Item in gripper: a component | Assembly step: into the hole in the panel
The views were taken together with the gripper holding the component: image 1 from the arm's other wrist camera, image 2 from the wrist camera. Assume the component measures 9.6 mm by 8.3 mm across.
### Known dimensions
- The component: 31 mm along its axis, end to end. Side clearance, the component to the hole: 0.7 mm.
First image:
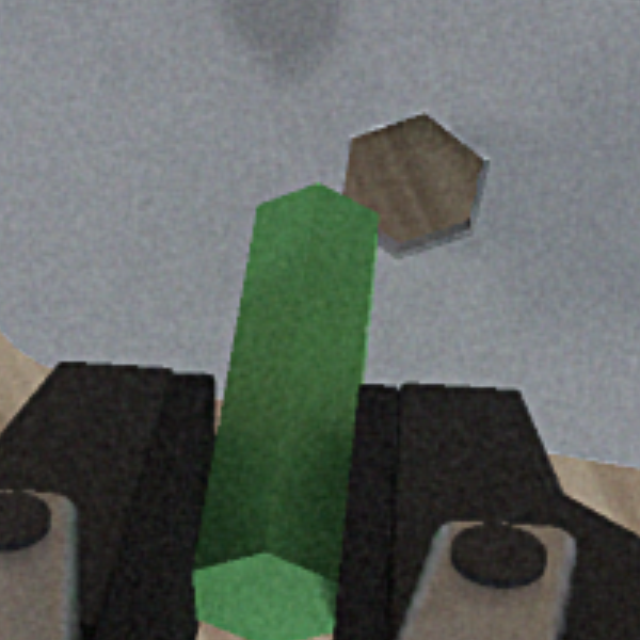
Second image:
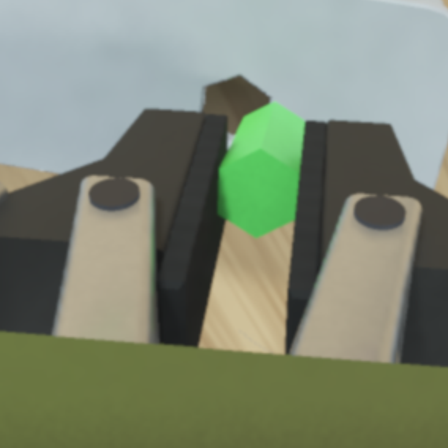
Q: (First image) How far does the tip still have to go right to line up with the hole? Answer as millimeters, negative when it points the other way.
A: +6
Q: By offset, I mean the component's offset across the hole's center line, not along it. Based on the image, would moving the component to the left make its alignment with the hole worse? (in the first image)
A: Yes
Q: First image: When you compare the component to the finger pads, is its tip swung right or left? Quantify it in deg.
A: 1° right
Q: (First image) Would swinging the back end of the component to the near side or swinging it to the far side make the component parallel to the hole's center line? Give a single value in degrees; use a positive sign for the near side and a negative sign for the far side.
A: +19
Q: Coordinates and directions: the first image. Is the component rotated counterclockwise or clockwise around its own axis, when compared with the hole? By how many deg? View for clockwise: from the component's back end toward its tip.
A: 7° counterclockwise
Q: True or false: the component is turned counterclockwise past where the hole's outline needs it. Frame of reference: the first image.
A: True
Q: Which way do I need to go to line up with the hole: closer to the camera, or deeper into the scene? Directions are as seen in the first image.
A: Closer to the camera.
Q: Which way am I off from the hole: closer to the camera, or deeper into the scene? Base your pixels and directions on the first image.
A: Deeper into the scene.
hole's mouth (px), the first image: (411, 186)
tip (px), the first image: (317, 234)
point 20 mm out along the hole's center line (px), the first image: (403, 309)
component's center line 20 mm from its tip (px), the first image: (286, 458)
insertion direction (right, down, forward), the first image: [0.09, -0.49, 0.87]
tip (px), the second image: (273, 135)
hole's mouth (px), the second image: (235, 110)
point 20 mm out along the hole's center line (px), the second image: (216, 186)
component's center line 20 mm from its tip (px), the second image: (264, 170)
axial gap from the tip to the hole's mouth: 8 mm
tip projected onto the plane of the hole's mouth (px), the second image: (277, 108)
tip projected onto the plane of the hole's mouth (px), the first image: (325, 191)
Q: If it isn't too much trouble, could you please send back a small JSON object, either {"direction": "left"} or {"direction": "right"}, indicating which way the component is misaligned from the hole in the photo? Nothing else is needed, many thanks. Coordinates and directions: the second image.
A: {"direction": "right"}
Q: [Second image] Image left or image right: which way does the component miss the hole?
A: Image right
